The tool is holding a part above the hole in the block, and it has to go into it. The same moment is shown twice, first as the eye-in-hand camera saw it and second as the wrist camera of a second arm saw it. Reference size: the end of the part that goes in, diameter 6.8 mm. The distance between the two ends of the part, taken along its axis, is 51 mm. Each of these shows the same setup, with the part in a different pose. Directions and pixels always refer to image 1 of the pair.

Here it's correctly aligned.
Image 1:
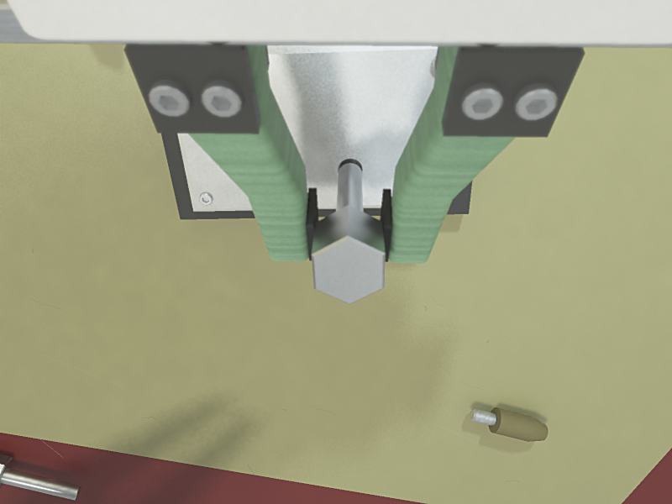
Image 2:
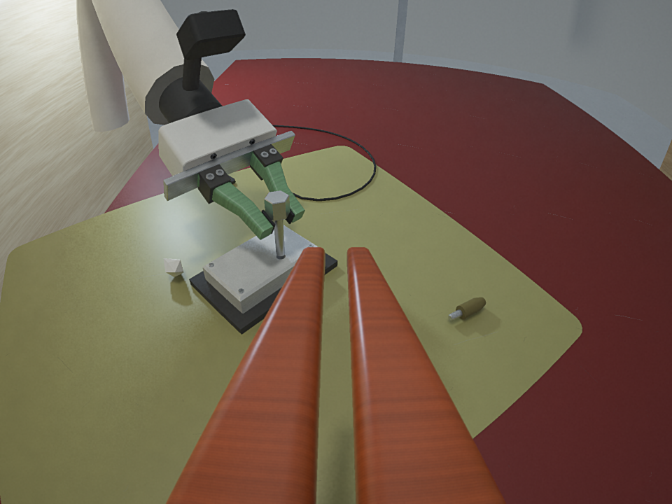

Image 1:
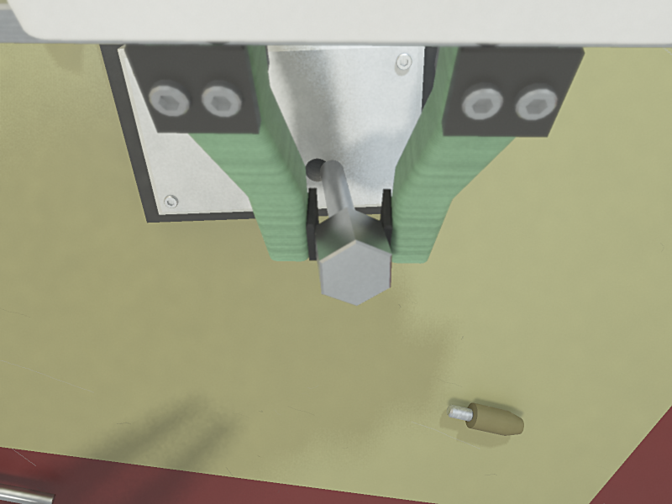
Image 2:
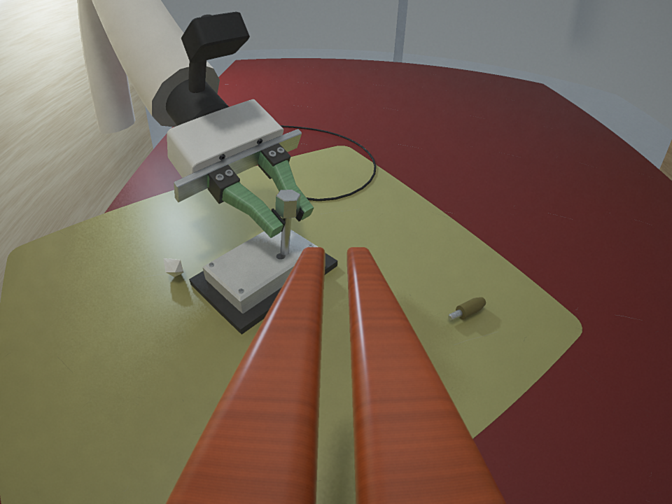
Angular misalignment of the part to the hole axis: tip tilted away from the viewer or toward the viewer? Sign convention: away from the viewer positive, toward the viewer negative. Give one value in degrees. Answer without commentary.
-1
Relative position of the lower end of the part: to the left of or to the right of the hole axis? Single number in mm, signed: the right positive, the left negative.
4.1
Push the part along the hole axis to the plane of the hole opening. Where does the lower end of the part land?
(331,169)
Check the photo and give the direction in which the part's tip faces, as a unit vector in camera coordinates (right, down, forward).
[-0.11, -0.56, 0.82]
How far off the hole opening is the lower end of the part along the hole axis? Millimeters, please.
0.8 mm

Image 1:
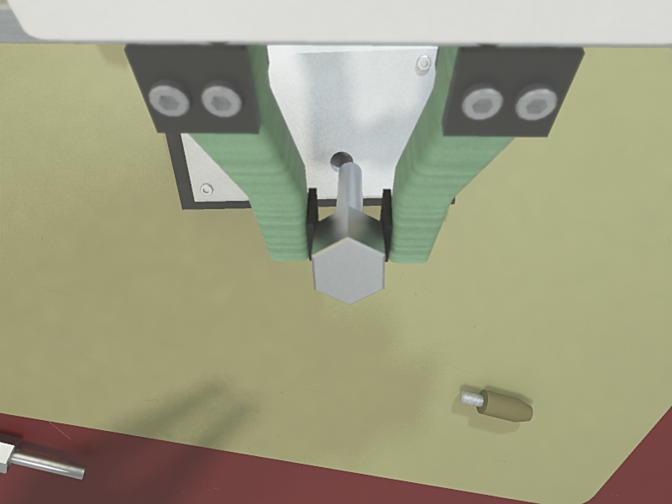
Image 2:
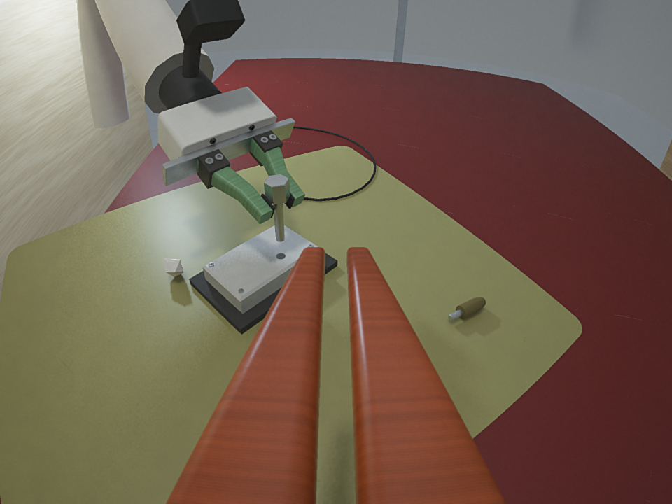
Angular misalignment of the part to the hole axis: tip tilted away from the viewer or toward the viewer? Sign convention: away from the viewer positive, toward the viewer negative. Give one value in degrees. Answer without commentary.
0
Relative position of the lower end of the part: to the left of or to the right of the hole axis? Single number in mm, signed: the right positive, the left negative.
2.6
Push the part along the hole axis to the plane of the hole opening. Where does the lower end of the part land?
(350,154)
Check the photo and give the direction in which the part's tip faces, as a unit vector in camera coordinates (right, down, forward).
[0.03, -0.54, 0.84]
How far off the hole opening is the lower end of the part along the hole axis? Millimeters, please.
13.3 mm

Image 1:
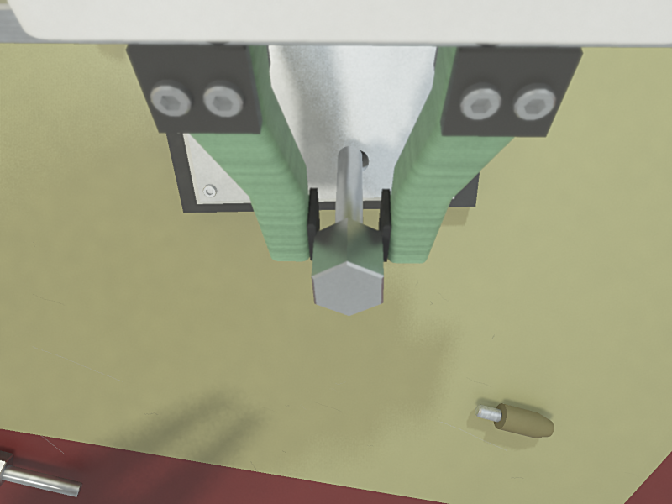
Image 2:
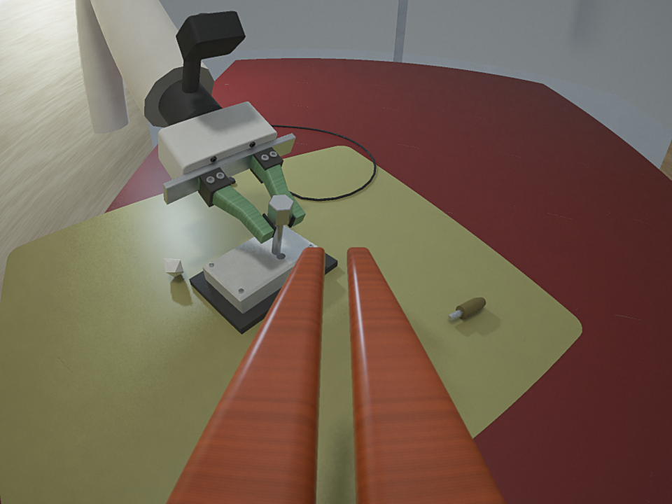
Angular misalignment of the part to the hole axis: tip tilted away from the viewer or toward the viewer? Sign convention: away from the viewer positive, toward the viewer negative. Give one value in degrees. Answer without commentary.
-12
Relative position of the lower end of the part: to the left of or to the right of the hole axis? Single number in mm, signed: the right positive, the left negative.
-1.9
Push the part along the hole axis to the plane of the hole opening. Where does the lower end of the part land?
(350,151)
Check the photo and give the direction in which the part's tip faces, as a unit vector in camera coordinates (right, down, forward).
[0.03, -0.70, 0.71]
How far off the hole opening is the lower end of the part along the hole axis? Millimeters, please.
3.5 mm
